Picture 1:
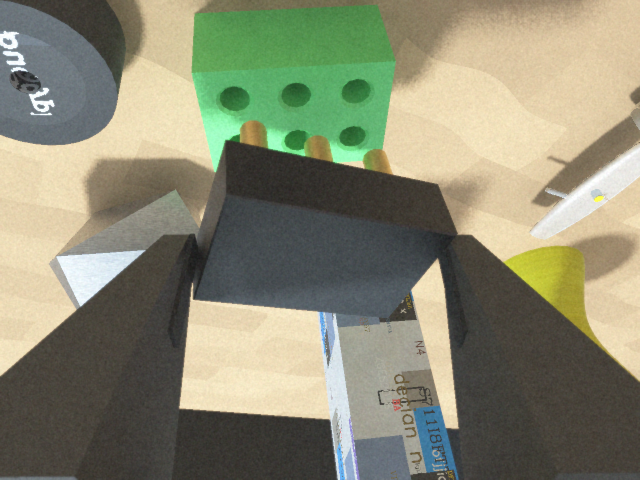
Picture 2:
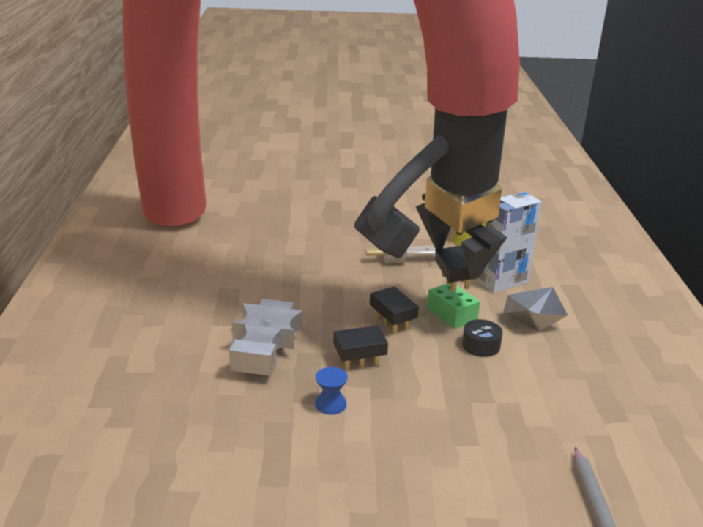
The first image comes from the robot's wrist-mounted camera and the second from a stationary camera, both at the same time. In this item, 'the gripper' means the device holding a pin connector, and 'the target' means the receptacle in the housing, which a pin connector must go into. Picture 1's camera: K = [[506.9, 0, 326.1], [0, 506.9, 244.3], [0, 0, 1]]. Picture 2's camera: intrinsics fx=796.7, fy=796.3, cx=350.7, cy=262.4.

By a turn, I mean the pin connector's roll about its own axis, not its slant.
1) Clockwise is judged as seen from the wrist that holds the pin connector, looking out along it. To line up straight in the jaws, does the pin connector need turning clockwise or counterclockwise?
Counterclockwise

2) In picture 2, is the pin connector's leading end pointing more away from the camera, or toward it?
Away
